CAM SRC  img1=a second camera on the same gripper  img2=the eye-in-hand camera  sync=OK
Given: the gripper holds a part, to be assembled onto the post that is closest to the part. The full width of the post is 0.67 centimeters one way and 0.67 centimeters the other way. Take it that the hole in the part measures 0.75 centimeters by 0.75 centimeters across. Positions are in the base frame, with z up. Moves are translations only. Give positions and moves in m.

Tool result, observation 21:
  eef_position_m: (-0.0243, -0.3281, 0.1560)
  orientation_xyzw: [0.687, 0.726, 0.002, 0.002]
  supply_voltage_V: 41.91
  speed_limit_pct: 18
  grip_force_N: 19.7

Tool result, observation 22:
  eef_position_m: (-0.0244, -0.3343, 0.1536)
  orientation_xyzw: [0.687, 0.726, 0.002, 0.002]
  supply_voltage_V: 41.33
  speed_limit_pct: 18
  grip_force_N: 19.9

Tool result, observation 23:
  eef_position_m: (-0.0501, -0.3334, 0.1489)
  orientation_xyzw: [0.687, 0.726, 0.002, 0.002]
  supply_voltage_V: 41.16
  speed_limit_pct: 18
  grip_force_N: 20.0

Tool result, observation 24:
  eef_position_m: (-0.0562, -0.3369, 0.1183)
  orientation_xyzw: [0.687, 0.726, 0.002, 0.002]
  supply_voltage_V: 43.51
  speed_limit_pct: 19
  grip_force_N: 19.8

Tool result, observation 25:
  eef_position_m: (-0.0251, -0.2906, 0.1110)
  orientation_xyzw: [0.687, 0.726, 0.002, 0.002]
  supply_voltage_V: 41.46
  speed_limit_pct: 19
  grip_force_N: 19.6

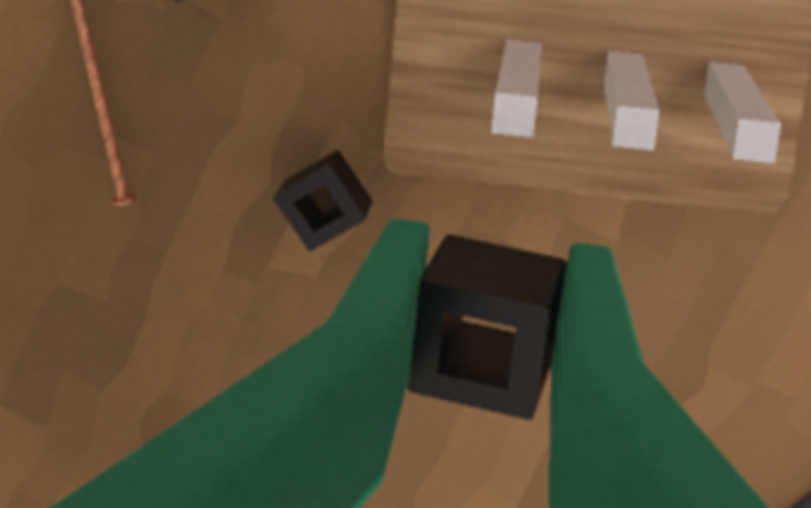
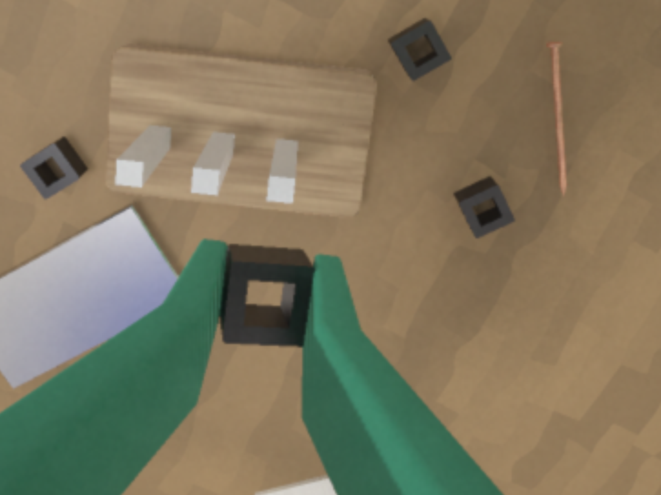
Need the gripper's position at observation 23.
(-0.0501, -0.3334, 0.1489)
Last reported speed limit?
19%
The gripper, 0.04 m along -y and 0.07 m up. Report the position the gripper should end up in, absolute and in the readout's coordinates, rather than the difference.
(-0.0251, -0.3306, 0.1810)
